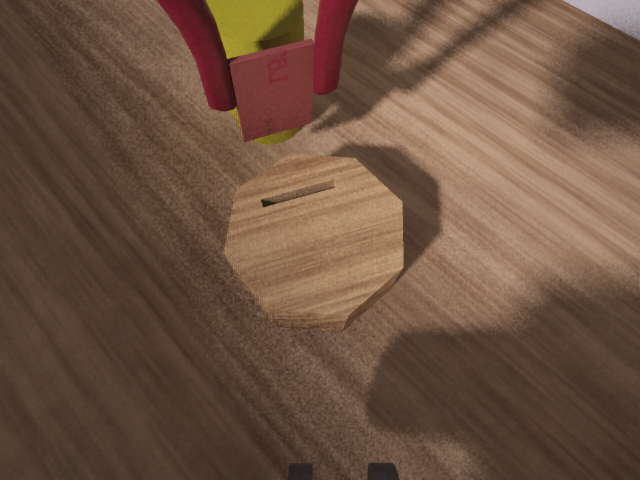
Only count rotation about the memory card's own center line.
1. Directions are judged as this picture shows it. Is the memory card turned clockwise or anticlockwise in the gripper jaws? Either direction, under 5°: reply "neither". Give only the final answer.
anticlockwise
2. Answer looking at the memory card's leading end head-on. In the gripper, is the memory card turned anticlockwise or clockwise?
clockwise
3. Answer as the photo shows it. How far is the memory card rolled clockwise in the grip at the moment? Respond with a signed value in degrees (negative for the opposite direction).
-7
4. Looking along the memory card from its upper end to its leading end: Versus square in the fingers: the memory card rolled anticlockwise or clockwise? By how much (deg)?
7° anticlockwise
